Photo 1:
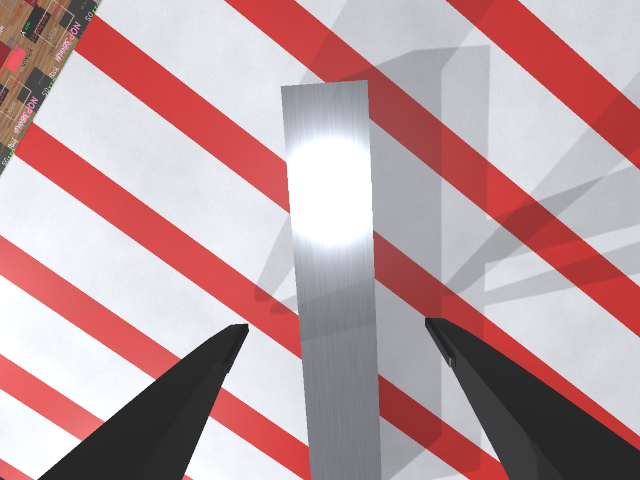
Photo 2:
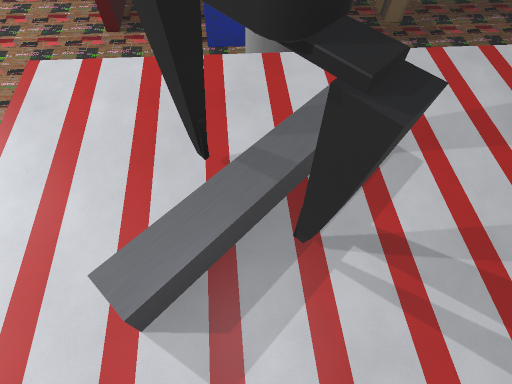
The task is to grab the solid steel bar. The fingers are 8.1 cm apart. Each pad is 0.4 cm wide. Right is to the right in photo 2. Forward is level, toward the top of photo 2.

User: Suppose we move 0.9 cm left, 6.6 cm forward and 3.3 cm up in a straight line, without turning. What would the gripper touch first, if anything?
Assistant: The solid steel bar
